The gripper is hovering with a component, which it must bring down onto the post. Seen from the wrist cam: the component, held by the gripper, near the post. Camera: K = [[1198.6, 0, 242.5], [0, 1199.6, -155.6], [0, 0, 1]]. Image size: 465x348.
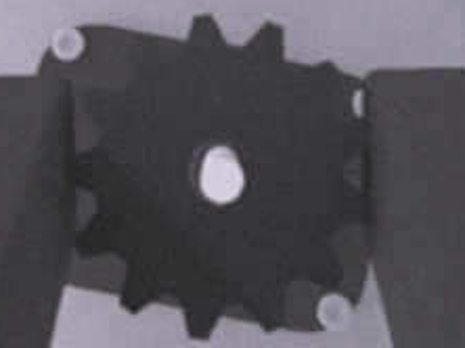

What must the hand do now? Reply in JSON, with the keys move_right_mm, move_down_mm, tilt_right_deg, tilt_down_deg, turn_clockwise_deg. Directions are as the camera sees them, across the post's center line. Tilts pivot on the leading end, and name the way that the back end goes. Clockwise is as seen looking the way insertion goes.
{"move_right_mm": 0.2, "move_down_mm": 3.5, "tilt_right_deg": 1, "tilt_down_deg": 3, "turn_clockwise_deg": 0}
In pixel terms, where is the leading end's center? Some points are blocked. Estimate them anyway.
[221, 172]
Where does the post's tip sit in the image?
[221, 180]
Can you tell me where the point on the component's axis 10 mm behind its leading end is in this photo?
[219, 171]
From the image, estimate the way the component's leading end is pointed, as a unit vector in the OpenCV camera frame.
[0.00, 0.27, 0.96]
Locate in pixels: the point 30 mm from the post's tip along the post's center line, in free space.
[222, 193]
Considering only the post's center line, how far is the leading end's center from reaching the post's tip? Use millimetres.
Hard to tell when looking along the axis: probably 29 to 49 mm. A side view would settle it.
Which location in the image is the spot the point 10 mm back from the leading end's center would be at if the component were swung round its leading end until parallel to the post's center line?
[221, 176]
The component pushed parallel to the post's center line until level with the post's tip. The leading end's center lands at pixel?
[220, 156]
